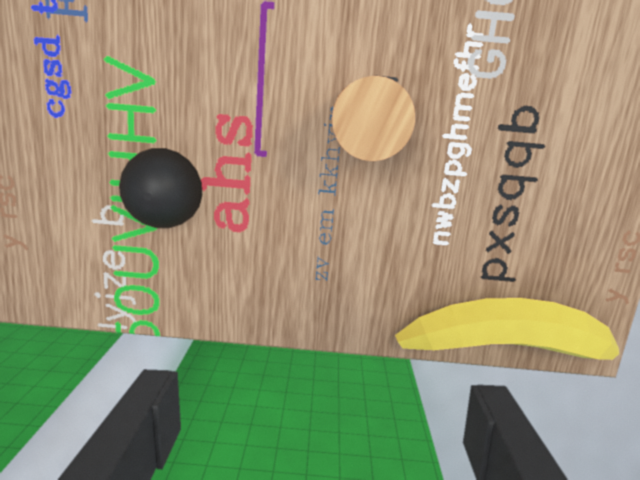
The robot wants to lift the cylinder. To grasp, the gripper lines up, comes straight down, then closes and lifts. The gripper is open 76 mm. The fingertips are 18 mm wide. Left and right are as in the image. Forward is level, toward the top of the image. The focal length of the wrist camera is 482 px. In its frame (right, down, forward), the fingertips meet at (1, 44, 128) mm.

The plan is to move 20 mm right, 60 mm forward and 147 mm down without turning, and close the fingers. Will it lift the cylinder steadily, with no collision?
Yes.
